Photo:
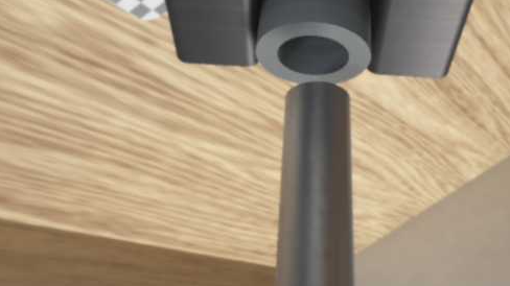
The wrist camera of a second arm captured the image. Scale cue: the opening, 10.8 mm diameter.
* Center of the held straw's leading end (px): (317, 99)
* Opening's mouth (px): (313, 56)
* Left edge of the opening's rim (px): (277, 54)
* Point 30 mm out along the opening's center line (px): (300, 265)
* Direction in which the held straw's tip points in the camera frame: [0.02, -0.79, 0.62]
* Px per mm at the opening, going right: 6.7
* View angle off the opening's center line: 57 deg
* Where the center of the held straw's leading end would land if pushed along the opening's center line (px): (320, 48)

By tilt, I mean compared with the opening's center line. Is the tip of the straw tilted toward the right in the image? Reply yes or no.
no

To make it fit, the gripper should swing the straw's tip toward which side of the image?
Right

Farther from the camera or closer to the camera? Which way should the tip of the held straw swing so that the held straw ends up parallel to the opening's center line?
Closer

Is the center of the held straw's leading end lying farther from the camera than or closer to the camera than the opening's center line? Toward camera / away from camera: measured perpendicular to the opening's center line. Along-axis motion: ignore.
Closer

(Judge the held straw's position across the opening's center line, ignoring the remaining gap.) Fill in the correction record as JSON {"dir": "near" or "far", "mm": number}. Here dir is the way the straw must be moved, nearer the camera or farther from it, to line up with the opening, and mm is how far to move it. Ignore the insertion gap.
{"dir": "far", "mm": 2.1}

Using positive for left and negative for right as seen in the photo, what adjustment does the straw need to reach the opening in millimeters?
+1.0 mm

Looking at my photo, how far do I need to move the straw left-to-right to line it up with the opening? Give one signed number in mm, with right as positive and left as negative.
-1.0 mm
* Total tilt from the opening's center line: 3 deg
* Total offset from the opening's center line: 2.3 mm
